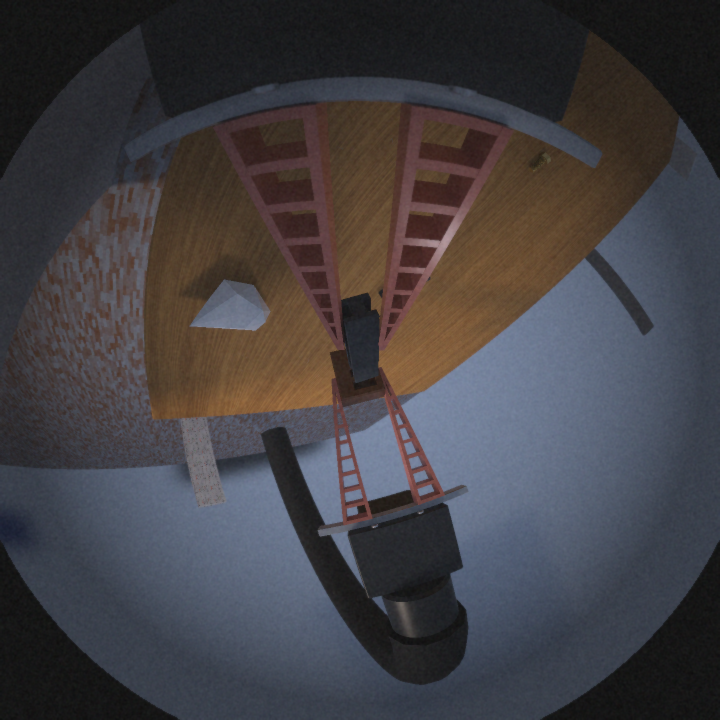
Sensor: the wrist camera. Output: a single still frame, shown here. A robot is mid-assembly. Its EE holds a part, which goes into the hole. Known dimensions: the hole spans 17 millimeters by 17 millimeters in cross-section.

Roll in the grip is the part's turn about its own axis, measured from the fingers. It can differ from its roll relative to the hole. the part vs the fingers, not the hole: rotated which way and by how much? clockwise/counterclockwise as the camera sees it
counterclockwise, 19°

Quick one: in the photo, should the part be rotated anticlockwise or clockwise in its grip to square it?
It should be rotated clockwise in its grip.

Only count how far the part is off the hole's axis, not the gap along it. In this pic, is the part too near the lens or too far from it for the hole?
Too near

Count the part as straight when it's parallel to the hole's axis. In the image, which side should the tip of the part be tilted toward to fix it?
Left

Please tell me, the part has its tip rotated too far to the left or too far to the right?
Too far to the right.

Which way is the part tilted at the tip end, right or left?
Right
